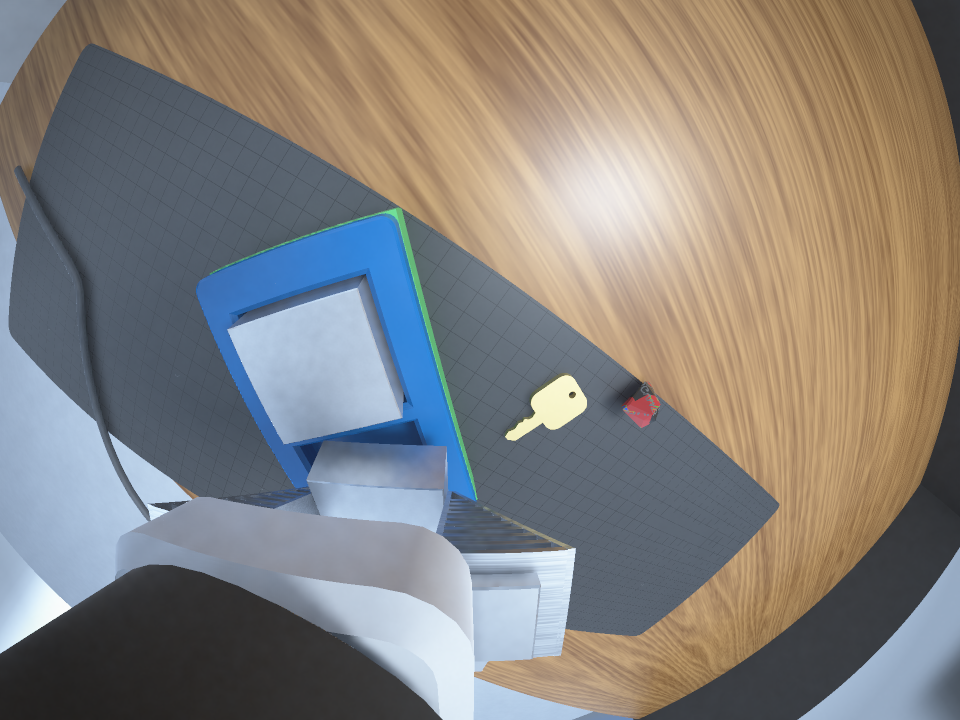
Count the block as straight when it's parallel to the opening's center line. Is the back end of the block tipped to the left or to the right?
left

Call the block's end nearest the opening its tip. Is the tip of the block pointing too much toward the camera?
Yes

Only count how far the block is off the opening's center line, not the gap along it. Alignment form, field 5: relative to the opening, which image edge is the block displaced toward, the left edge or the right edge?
Right edge

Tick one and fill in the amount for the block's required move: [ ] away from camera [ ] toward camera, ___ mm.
Away from camera, 3.5 mm

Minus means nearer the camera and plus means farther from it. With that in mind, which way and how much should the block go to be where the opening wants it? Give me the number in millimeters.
+3.5 mm

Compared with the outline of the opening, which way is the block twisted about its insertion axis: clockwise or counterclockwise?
It's twisted clockwise.

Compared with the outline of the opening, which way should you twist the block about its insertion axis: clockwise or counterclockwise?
Twist it counterclockwise.
